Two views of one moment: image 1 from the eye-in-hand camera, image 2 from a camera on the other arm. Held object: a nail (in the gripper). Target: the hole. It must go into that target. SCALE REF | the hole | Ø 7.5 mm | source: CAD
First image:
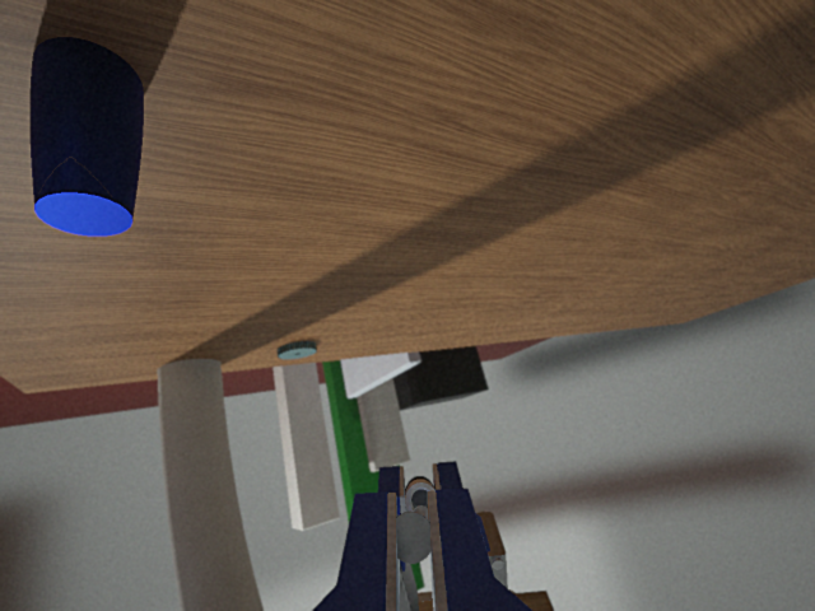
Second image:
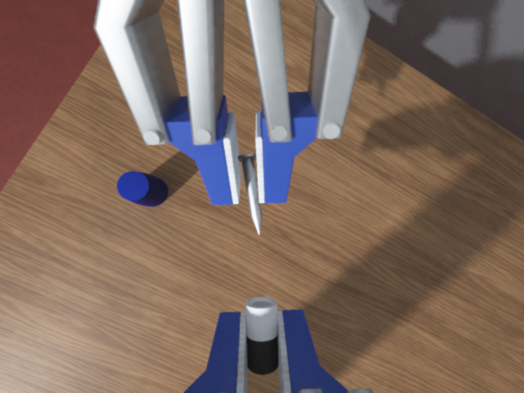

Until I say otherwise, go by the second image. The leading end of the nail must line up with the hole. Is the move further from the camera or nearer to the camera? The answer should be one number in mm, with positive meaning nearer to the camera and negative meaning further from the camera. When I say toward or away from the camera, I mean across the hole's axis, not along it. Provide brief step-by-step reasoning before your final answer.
Tip at [259, 234], hole at [261, 302]
Gap along the axis ≈ 26.3 mm
Pushed straight in, it lands at [261, 300]
Its miss has a component of 1.5 px further from the camera
Scale that way ≈ 0.96 px/mm
Offset = 1.5 / 0.96 = 1.6 mm
=> 1.6
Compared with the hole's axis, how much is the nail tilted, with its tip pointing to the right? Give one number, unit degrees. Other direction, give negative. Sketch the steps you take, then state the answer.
Tip at [259, 234]
30 mm back along its center line: [247, 160]
If it were straight, that would be at [257, 159]
The difference has a component of 9.6 px to the left
At about 2.47 px/mm, that's 9.6 / 2.47 = 3.9 mm
Its tail end leans asin(3.9 / 30) = 7° that way, so its tip points to the right
=> 7
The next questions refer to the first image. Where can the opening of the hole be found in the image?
[421, 500]
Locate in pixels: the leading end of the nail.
[423, 509]
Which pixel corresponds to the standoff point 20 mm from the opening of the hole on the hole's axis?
[423, 511]
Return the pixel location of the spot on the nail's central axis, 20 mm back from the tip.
[416, 525]
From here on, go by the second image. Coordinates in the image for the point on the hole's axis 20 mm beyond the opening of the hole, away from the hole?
[259, 250]
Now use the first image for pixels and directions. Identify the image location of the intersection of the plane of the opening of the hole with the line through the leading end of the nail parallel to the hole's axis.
[421, 495]
